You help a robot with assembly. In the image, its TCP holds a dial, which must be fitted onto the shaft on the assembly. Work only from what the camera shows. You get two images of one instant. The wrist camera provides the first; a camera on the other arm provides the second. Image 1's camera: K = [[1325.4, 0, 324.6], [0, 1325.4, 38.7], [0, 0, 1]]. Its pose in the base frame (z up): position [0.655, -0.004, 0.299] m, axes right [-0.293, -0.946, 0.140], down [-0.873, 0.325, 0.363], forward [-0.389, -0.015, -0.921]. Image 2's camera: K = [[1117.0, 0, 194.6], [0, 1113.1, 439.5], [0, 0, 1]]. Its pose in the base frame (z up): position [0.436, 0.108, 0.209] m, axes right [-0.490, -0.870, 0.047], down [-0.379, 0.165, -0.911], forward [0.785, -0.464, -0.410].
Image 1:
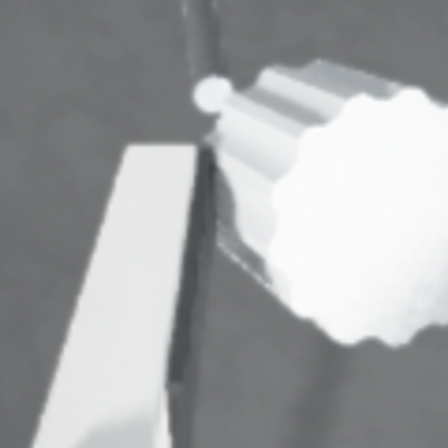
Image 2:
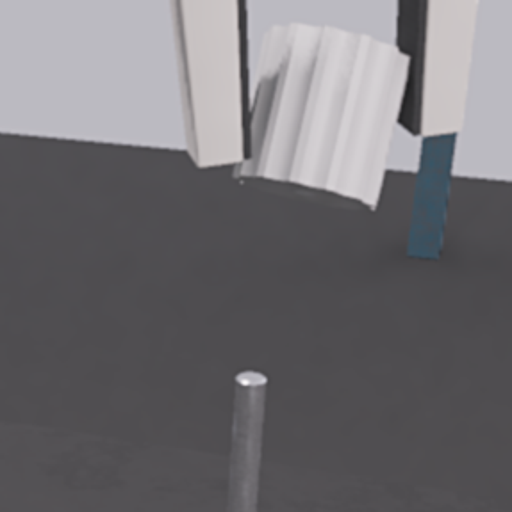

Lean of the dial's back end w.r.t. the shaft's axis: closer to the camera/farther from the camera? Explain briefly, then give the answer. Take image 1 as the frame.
Leading end at (303, 170)
20 mm back along its center line: (376, 210)
If it were straight, that would be at (329, 265)
The difference has a component of 37.5 px closer to the camera
At about 9.13 px/mm, that's 37.5 / 9.13 = 4.1 mm
Its back end leans asin(4.1 / 20) = 12° that way, so its leading end points farther from the camera
Answer: Closer
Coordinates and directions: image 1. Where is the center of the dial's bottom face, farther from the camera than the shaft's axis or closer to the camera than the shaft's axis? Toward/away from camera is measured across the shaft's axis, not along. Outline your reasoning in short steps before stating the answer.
Image 1: leading end at (303, 170), shaft at (213, 96)
Image 2: leading end at (303, 193), shaft at (251, 377)
Let g be the gap along the axis, d the offset away from image 1's camera, and s the offset to the right in image 1
s ≈ 8.6 mm
In image 1 it looks 9.4 mm out along the axis: 0.41 g + 0.91 d - 0.06 s = 9.4
In image 2 it looks 30.9 mm out along the axis: 0.93 g - 0.32 d + 0.16 s = 30.9
Solving: g = 30.7 mm, d = -2.9 mm
Answer: Closer
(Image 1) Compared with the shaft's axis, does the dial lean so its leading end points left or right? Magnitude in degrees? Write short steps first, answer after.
Leading end at (303, 170)
20 mm back along its center line: (376, 210)
If it were straight, that would be at (329, 265)
The difference has a component of 56.9 px right
At about 10.54 px/mm, that's 56.9 / 10.54 = 5.4 mm
Its back end leans asin(5.4 / 20) = 16° that way, so its leading end points left
Answer: 16 degrees left
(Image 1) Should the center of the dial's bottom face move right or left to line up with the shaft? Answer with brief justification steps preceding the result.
Leading end at (303, 170), shaft at (213, 96)
Gap along the axis ≈ 30.7 mm
Pushed straight on, it lands at (273, 62)
Its miss has a component of 65.8 px right
Scale that way ≈ 7.7 px/mm
Offset = 65.8 / 7.7 = 8.5 mm
Answer: Left
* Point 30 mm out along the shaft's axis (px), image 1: (230, 206)
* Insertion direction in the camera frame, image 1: [-0.14, -0.36, 0.92]
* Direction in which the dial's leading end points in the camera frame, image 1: [-0.36, -0.10, 0.93]
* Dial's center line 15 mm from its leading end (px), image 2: (325, 101)
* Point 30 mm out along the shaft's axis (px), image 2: (264, 202)
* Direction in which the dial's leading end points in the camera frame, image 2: [-0.22, 0.97, 0.12]
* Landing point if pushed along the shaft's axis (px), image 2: (288, 367)
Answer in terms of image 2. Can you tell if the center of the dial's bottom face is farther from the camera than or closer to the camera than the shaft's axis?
Farther
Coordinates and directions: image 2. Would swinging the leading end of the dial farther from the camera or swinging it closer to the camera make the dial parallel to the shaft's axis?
Farther
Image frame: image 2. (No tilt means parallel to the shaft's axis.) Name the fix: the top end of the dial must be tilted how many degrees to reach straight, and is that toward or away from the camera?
18 degrees toward the camera
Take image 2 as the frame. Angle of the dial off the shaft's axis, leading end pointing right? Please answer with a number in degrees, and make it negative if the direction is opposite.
-8
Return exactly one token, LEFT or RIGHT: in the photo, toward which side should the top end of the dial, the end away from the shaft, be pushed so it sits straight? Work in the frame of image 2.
LEFT
